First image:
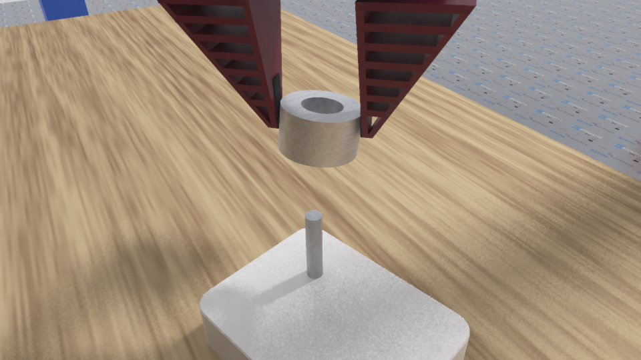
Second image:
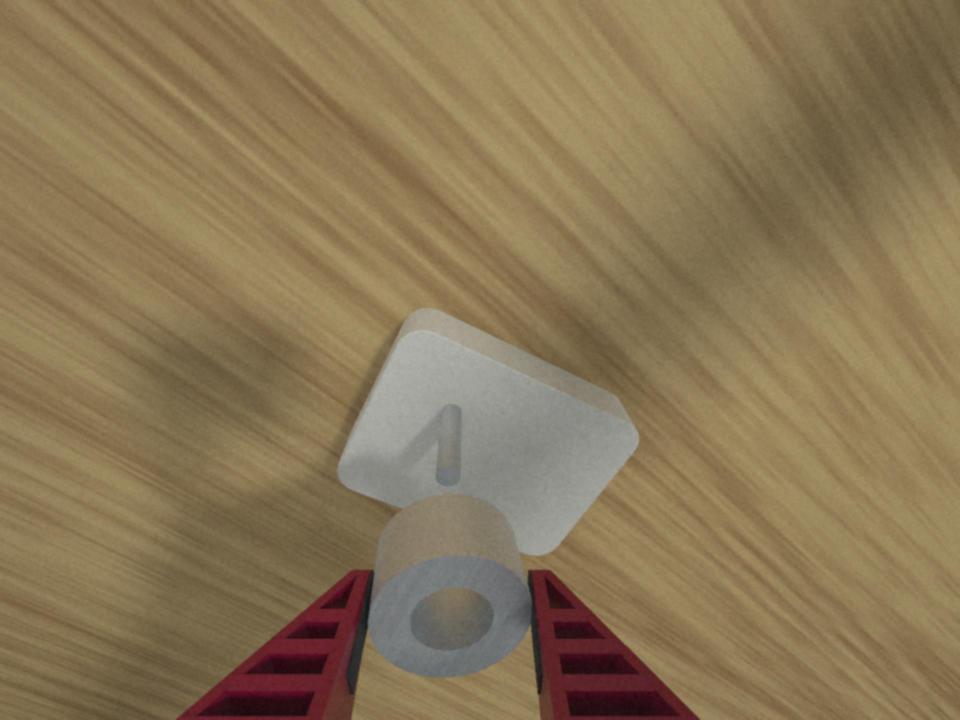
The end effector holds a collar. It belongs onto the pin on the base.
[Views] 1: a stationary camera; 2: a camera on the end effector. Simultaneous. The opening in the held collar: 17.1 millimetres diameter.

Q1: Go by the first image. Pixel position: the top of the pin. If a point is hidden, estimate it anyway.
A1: [313, 215]
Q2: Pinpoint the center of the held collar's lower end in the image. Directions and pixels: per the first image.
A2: [317, 148]
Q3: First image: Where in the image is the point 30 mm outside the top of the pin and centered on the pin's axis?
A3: [312, 158]
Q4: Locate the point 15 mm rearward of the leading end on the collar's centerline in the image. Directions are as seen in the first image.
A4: [321, 115]
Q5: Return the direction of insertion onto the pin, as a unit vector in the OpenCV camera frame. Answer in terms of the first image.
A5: [0.01, 0.82, 0.57]
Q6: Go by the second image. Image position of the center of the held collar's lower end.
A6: [447, 550]
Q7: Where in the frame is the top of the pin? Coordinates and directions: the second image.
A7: [448, 476]
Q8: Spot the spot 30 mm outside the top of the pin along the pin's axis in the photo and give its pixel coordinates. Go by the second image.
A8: [444, 556]
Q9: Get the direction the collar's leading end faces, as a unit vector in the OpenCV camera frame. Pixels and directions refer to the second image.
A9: [-0.11, -0.35, 0.93]
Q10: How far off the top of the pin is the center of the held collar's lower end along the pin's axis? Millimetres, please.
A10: 32.5 mm
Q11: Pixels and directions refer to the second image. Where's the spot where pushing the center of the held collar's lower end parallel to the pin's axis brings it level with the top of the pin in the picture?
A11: [451, 464]
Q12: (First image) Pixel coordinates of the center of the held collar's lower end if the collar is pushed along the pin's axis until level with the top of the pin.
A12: [318, 209]
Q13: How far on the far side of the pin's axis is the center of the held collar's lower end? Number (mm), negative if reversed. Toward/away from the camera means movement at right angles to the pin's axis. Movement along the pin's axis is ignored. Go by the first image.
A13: 4.1
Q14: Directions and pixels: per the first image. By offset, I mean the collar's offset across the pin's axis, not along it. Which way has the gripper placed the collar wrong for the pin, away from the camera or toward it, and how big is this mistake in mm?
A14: Away from the camera, 4.1 mm.
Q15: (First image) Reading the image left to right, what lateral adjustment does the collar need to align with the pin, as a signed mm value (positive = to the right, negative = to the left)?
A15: -2.5 mm
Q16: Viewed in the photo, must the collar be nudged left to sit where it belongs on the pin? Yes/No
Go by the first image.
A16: Yes
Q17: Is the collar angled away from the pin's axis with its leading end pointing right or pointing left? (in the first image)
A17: left
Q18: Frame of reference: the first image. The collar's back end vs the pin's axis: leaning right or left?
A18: right
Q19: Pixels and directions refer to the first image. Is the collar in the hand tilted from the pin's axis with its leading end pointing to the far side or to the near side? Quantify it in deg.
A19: near side, 3.5°
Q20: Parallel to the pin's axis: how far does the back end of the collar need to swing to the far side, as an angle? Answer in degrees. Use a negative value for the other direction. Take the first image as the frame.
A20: -3.5
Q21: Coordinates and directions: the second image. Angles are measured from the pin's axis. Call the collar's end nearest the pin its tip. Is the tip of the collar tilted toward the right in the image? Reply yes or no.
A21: no
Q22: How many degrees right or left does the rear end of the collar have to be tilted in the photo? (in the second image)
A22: 4.5° left.
